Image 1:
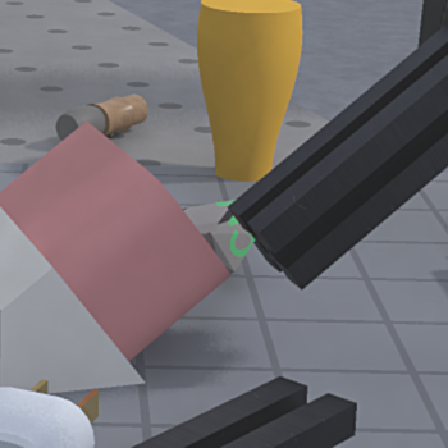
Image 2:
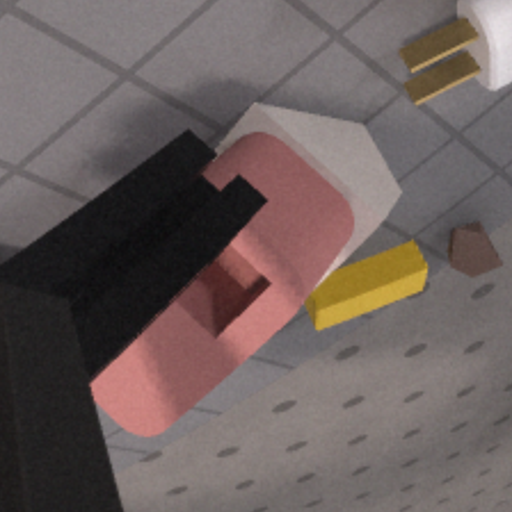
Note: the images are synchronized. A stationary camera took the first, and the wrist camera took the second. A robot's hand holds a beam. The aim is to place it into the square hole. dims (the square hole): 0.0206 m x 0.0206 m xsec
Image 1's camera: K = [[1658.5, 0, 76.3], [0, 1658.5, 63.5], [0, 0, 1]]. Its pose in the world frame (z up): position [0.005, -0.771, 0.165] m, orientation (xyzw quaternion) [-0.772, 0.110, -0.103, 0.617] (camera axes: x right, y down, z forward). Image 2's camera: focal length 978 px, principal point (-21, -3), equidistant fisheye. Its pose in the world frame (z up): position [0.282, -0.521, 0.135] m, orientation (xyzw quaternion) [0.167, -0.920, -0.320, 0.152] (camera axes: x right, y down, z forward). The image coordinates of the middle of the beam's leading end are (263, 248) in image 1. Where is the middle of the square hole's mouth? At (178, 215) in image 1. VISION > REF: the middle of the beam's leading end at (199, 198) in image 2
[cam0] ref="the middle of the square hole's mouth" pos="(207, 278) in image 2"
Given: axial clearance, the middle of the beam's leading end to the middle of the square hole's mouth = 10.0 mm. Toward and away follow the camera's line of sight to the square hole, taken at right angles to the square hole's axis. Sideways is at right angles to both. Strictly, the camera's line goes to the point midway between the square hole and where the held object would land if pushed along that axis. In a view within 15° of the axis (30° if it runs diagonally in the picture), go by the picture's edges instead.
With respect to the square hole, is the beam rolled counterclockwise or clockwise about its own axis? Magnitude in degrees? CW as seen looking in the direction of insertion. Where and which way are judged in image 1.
1° counterclockwise
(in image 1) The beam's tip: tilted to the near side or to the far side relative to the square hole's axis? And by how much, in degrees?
0°
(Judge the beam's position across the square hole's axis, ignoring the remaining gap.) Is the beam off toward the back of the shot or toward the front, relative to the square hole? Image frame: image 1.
Toward the front
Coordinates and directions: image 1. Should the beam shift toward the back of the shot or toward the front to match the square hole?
Toward the back
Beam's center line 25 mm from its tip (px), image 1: (340, 183)
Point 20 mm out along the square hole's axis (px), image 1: (237, 165)
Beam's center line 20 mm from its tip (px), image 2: (149, 243)
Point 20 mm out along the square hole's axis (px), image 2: (162, 325)
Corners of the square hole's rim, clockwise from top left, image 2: (198, 215), (272, 283), (215, 338), (146, 273)
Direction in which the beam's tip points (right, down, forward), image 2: [0.61, -0.22, 0.76]
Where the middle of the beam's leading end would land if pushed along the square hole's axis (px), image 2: (221, 179)
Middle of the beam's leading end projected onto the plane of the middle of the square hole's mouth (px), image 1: (233, 274)
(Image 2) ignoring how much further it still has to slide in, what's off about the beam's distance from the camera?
it's too close
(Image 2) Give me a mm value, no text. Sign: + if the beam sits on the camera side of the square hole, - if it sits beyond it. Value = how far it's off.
20
